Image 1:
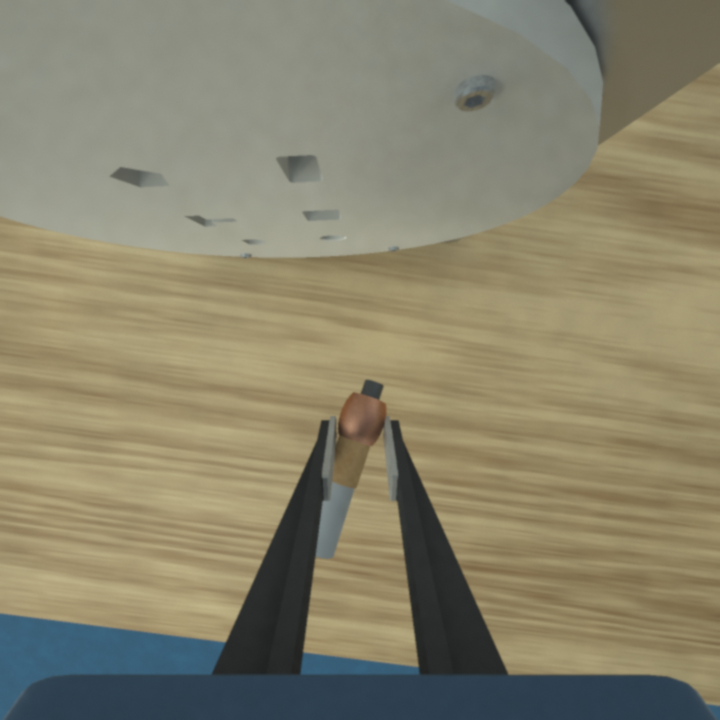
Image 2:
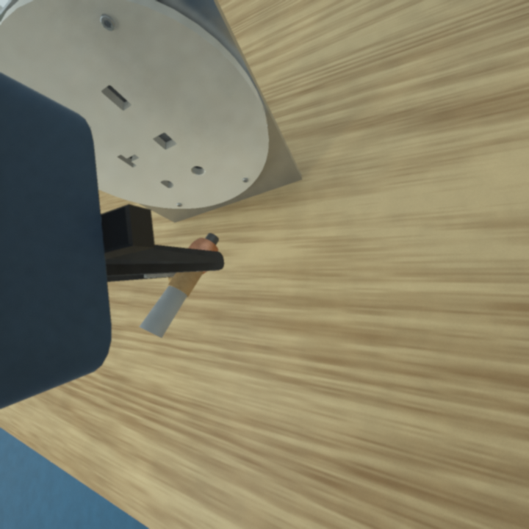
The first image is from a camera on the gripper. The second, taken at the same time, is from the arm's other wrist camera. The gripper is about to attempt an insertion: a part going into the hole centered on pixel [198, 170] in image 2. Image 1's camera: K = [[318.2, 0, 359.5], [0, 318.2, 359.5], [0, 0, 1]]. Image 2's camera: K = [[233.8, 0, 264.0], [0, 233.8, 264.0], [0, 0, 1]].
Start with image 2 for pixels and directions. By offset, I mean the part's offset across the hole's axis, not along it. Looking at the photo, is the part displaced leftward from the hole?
No
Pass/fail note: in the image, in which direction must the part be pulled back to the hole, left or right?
Left
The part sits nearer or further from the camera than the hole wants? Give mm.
Nearer, 9 mm.
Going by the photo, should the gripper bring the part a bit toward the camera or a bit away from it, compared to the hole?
A bit away from the camera, 9 mm.
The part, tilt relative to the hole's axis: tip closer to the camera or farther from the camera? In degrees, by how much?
3° farther
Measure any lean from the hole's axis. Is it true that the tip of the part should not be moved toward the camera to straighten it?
No
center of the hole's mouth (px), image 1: [332, 238]
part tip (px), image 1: [374, 382]
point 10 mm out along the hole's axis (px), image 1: [334, 265]
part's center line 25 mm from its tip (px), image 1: [354, 442]
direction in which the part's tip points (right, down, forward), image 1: [0.33, -0.93, 0.19]
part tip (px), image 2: [213, 237]
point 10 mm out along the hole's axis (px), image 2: [197, 182]
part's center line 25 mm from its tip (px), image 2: [192, 268]
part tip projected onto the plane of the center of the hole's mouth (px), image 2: [213, 164]
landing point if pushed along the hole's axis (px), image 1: [369, 236]
